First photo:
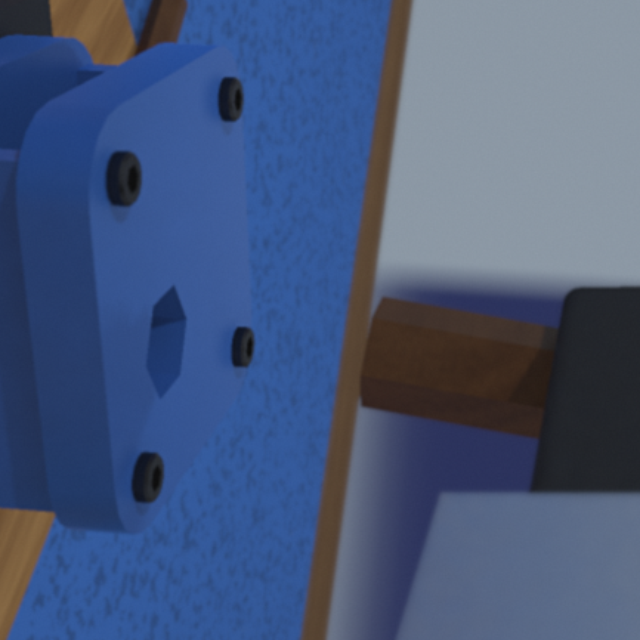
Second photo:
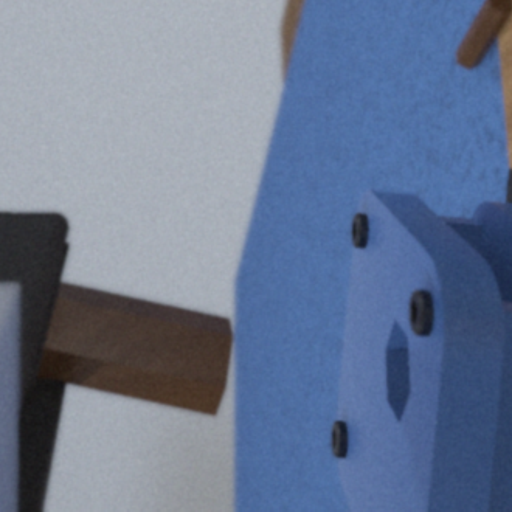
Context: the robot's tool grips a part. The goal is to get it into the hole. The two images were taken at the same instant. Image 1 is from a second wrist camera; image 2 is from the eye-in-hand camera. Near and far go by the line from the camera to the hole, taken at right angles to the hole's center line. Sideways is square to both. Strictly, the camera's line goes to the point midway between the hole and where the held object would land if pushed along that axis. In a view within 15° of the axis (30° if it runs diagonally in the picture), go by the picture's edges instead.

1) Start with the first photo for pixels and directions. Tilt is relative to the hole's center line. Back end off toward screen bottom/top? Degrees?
Toward screen bottom, 6°
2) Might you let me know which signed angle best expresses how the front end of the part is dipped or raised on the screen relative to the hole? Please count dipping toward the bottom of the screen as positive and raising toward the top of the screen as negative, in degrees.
-6°
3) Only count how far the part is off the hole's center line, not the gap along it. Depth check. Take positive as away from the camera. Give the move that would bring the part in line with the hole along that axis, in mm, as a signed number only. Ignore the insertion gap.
+1
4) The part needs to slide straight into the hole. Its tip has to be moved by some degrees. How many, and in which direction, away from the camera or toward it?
3 degrees, away from the camera.
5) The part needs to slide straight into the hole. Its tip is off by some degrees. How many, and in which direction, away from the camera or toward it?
3 degrees, toward the camera.
